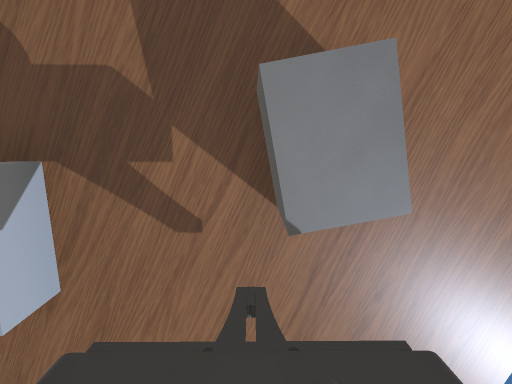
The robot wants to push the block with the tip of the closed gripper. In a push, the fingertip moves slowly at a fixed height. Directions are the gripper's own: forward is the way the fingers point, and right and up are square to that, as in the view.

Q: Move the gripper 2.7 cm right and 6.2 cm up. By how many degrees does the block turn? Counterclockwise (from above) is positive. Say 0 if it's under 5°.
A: 0
